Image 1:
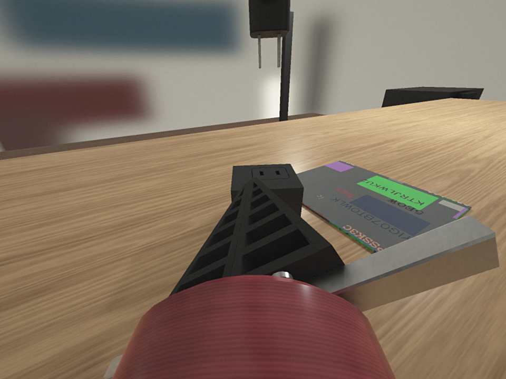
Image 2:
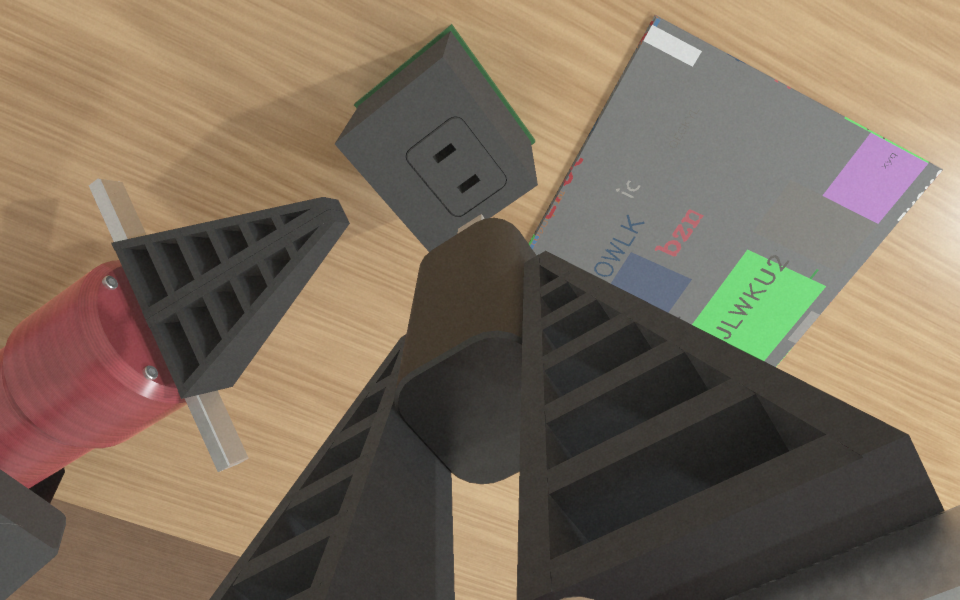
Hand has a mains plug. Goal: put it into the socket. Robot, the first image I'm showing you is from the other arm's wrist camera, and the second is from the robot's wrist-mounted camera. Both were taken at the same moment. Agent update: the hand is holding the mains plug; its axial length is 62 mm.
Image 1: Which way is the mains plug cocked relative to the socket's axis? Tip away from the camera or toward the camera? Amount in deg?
Toward, 1 degree
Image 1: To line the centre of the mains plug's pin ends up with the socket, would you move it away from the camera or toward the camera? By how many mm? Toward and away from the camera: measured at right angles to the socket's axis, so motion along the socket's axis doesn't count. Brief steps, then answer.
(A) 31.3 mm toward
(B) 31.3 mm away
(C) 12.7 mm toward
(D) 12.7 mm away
Image 1: tip at [269, 67], socket at [269, 173]
Image 2: tip at [487, 245], socket at [456, 168]
Let g be the gap along the axis, d the offset away from image 1's camera, and s the offset to the right in image 1
s ≈ -1.5 mm
In image 1 it looks 71.2 mm out along the axis: 0.91 g + 0.41 d = 71.2
In image 2 it looks 9.1 mm across the axis (right is positive): 0.79 d + 0.61 s = 9.1
Solving: g = 72.5 mm, d = 12.7 mm
Answer: C
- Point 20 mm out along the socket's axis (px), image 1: [270, 148]
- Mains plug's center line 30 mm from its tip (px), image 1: [268, 11]
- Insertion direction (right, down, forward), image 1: [0.02, 0.88, 0.47]
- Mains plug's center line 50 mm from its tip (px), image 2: [488, 369]
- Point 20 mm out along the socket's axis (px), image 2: [453, 191]
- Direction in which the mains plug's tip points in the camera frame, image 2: [0.00, -0.49, 0.87]
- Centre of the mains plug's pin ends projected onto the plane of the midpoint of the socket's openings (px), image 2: [488, 145]
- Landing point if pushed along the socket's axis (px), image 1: [267, 166]
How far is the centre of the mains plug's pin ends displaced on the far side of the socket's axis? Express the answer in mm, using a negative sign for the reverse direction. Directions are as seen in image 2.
-8.4
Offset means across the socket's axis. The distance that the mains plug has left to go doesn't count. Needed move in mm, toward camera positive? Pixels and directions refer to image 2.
-8.4 mm
